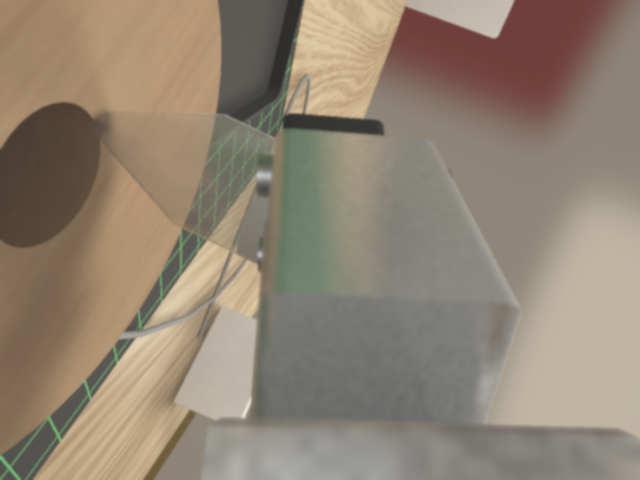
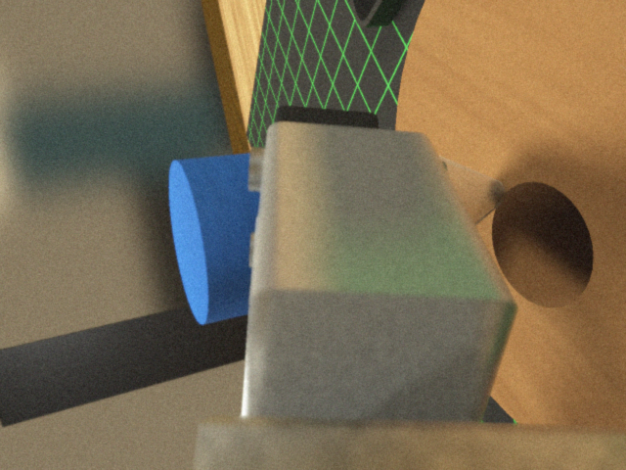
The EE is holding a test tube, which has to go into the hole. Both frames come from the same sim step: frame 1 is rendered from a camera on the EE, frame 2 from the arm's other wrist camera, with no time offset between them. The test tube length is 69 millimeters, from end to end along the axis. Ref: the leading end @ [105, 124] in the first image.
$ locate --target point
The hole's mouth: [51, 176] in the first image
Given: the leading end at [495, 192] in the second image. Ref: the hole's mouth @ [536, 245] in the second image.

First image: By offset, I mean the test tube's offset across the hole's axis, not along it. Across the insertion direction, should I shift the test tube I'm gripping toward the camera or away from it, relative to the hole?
I should shift it toward the camera.
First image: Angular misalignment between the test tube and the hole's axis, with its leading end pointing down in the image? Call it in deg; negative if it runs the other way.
-4
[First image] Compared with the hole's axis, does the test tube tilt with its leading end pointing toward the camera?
Yes
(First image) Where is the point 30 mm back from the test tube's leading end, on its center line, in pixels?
[246, 192]
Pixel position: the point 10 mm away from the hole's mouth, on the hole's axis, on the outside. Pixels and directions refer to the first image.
[103, 198]
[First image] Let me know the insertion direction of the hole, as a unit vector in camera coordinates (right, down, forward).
[-0.93, -0.37, 0.07]
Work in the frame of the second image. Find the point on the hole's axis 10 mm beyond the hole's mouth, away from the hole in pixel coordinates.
[498, 254]
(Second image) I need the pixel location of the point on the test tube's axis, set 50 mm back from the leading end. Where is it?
[290, 226]
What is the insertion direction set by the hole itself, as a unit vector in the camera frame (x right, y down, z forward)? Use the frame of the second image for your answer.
[0.93, -0.19, 0.33]
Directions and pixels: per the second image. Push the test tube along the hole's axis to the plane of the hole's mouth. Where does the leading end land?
[497, 192]
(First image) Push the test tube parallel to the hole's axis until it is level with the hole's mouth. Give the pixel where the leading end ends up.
[103, 123]
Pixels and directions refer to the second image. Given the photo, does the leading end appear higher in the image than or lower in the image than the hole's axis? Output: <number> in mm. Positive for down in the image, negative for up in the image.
-13
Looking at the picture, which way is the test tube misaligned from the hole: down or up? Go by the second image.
Up
